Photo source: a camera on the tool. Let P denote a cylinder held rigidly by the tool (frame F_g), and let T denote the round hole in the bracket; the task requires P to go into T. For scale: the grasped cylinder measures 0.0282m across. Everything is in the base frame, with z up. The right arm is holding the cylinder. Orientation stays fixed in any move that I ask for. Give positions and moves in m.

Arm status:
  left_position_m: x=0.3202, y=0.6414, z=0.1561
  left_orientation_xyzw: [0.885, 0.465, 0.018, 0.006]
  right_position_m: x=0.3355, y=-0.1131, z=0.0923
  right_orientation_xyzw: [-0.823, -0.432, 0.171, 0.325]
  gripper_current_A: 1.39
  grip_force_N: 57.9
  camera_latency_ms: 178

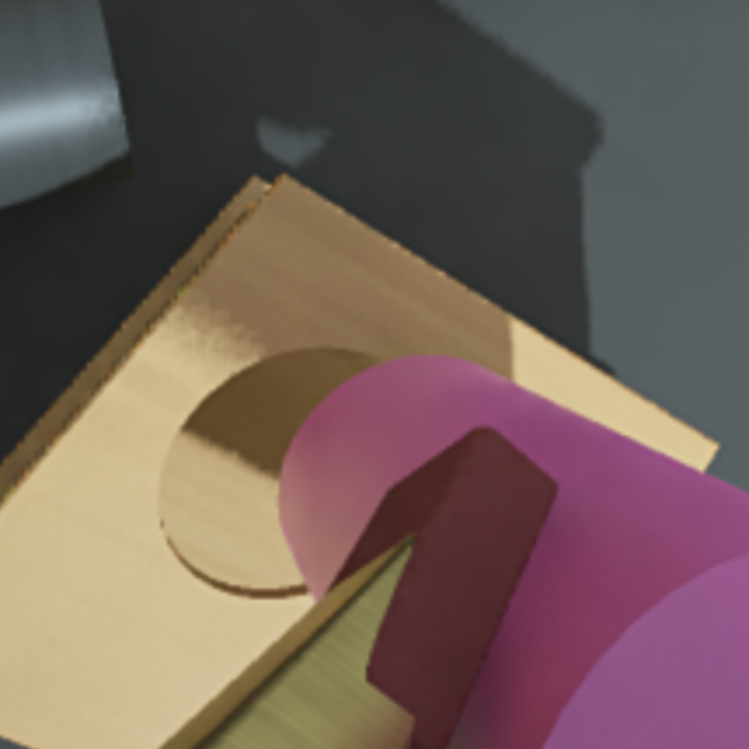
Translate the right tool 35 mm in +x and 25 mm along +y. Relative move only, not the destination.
x=0.0350, y=0.0250, z=0.0000
